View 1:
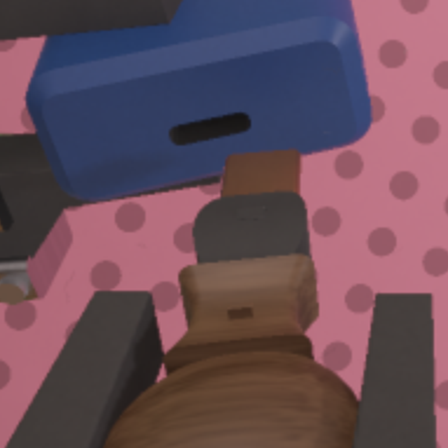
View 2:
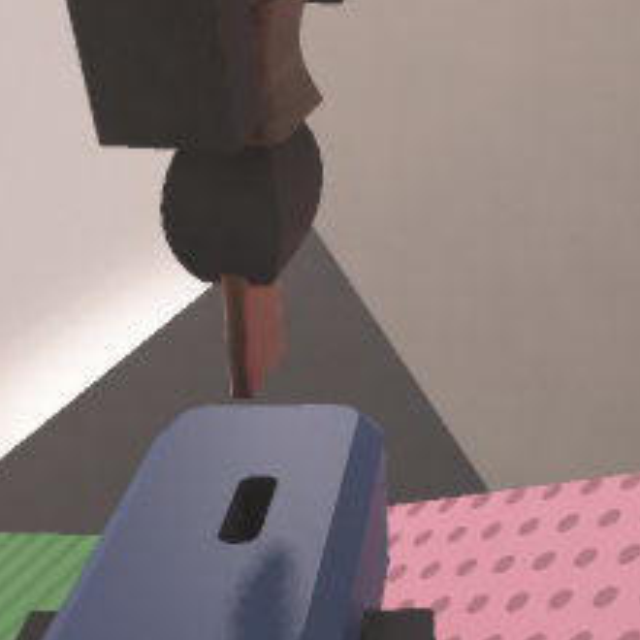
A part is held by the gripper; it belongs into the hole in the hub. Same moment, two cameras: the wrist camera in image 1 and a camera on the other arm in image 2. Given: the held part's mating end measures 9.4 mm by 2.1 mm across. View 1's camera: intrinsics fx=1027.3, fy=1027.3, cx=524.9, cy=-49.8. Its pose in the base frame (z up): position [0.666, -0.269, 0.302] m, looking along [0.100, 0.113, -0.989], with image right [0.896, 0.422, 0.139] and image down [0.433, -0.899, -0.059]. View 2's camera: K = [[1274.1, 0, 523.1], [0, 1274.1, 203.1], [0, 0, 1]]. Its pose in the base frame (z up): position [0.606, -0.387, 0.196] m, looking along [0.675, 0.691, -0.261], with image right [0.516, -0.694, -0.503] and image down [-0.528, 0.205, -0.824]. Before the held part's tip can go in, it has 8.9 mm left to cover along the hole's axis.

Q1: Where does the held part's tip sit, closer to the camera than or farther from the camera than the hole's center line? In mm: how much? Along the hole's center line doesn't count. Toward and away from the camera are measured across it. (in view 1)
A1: 2 mm closer
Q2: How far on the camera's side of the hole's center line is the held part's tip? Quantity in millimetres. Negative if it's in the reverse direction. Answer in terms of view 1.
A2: 2
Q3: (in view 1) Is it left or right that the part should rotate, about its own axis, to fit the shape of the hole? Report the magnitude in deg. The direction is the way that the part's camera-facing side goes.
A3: 7° left
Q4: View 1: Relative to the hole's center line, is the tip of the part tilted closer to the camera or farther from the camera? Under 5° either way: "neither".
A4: neither
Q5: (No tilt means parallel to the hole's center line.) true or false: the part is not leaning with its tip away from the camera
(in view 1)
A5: true
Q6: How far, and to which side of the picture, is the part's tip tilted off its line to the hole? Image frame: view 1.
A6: 3° to the right
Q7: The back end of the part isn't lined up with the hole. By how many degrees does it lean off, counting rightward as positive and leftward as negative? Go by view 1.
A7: -3°
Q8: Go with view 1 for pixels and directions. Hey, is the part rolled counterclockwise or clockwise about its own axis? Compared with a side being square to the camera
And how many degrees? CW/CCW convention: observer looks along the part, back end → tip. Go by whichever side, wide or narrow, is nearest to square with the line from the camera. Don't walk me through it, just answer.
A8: 10° counterclockwise
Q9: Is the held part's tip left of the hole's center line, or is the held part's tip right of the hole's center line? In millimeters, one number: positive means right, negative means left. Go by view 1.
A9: 7
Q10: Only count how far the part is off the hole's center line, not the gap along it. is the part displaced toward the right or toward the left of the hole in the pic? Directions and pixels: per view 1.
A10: toward the right
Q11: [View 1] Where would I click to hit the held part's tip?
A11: (263, 157)
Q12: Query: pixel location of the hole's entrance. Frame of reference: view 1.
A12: (210, 128)
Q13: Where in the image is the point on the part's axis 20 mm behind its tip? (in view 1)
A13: (252, 273)
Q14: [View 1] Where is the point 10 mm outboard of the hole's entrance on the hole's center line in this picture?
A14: (206, 175)
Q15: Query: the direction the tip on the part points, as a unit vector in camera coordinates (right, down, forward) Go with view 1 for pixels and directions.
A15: [-0.16, -0.47, 0.87]
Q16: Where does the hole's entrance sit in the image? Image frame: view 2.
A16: (248, 507)
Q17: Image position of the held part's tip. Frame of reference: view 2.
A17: (258, 373)
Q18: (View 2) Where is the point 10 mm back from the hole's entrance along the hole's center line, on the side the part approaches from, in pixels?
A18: (240, 398)
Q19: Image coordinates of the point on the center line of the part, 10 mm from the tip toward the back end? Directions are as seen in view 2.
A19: (251, 267)
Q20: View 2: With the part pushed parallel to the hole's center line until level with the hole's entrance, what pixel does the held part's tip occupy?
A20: (265, 465)
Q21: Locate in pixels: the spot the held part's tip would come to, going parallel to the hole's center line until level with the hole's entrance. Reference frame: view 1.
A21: (264, 117)
